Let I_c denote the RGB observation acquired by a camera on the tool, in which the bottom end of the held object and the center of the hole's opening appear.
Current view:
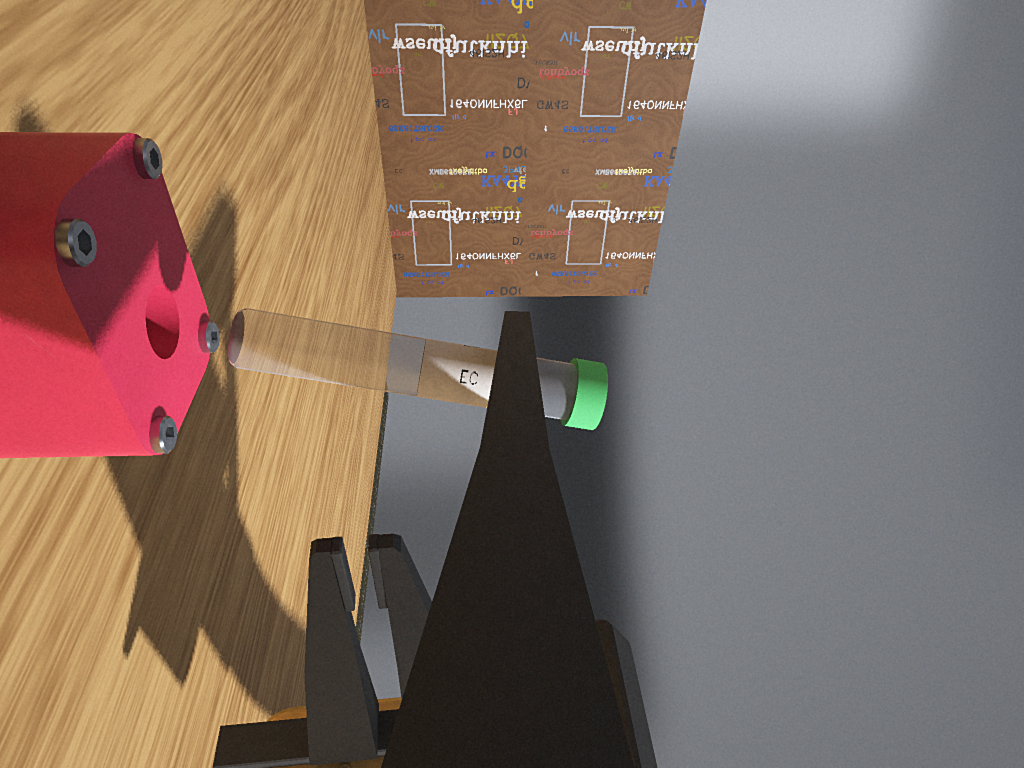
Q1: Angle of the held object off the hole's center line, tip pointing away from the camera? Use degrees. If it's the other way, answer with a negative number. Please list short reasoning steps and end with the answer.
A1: If it were straight, the held object would be seen about 71° from end-on
It's seen about 76° from end-on
Its tail end leans 76 - 71 = 5° away from the camera, so its tip points toward the camera
Answer: -5

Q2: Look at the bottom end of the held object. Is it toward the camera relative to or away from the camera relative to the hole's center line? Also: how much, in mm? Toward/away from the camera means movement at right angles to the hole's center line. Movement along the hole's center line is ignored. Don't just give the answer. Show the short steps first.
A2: Tip at [236, 337], hole at [163, 322]
Gap along the axis ≈ 13.5 mm
Pushed straight in, it lands at [160, 338]
Its miss has a component of 3.9 px toward the camera
Scale that way ≈ 2.52 px/mm
Offset = 3.9 / 2.52 = 1.5 mm
Answer: 1.5 mm toward
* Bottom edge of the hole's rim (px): [165, 359]
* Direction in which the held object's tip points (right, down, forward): [-0.98, -0.16, -0.15]
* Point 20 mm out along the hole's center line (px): [274, 321]
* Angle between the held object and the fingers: 94°
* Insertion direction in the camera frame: [-1.00, 0.02, -0.05]
